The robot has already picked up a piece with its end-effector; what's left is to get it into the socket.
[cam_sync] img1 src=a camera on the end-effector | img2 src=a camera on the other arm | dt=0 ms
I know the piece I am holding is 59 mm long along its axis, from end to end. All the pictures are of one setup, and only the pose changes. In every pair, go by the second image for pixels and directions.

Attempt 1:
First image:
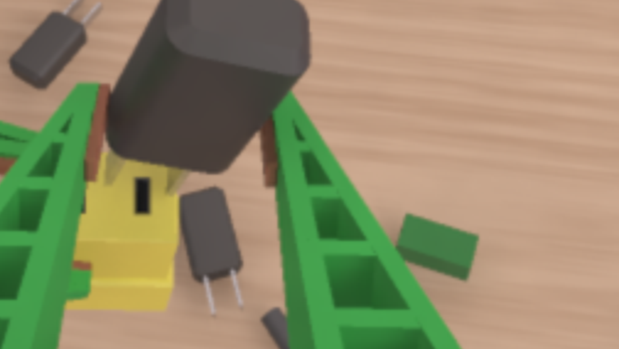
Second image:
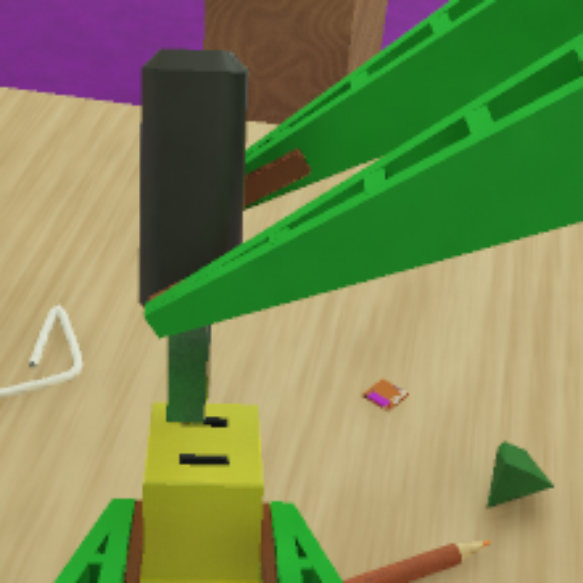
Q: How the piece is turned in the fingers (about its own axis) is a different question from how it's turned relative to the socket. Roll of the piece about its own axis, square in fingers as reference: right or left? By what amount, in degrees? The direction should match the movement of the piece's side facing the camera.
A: 0°
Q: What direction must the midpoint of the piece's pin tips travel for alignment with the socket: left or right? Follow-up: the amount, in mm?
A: Right, 2.8 mm
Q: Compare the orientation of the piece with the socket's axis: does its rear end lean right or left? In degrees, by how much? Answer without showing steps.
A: 0°
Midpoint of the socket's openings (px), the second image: [204, 440]
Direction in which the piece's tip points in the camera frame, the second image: [-0.03, 0.95, 0.30]

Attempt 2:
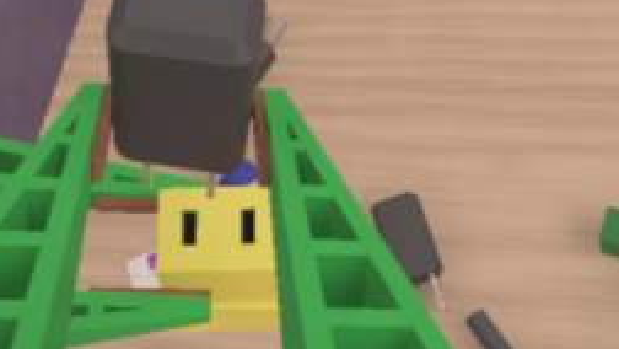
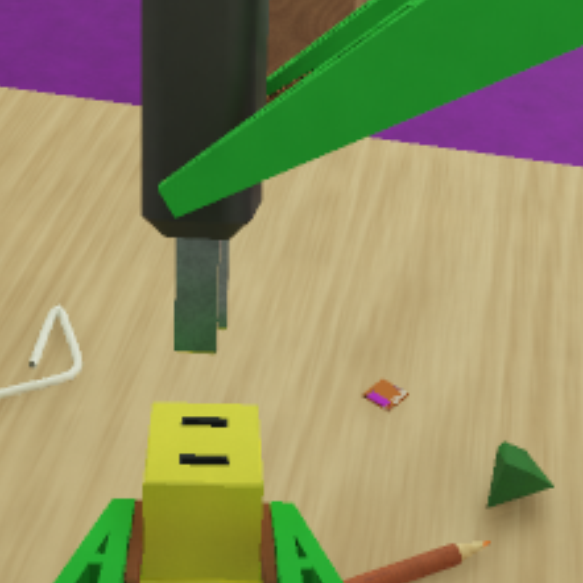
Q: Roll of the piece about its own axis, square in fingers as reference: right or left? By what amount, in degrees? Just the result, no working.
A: Left, 7°
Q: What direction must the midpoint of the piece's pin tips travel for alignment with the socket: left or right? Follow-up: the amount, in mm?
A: Right, 0.8 mm
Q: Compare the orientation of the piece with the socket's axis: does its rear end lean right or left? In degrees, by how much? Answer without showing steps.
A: 0°
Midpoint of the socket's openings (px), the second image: [204, 440]
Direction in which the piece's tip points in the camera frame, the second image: [-0.03, 0.94, 0.34]
